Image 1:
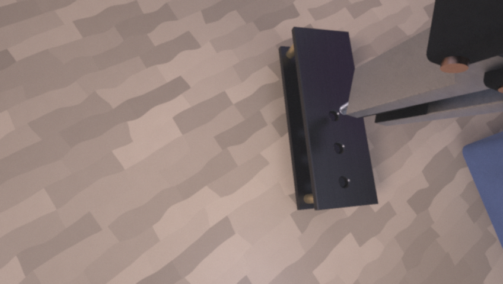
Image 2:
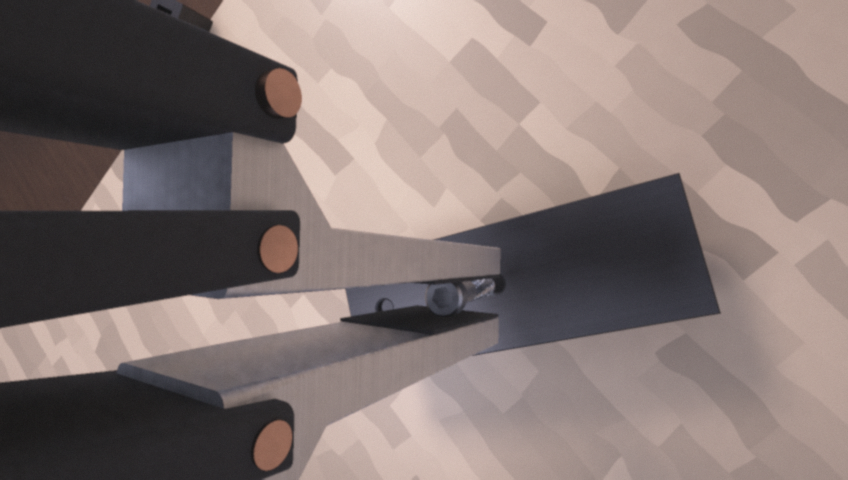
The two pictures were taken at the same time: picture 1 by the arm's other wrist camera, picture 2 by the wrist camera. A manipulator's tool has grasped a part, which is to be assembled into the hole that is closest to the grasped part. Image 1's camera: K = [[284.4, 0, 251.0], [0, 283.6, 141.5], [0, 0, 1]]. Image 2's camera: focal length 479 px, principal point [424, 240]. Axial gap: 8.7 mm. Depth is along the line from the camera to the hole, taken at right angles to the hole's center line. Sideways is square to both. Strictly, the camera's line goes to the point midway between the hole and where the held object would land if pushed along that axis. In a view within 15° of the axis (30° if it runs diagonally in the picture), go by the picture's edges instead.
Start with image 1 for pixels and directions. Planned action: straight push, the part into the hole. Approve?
Yes. It's lined up and straight, so push it straight in.
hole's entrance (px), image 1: [334, 115]
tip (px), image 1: [343, 110]
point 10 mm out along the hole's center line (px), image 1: [345, 109]
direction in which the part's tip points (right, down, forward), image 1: [-0.27, 0.22, 0.94]
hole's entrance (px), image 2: [494, 284]
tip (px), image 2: [485, 285]
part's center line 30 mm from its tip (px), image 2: [447, 296]
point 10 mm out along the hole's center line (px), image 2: [485, 286]
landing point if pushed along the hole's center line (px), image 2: [493, 283]
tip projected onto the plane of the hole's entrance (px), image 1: [334, 115]
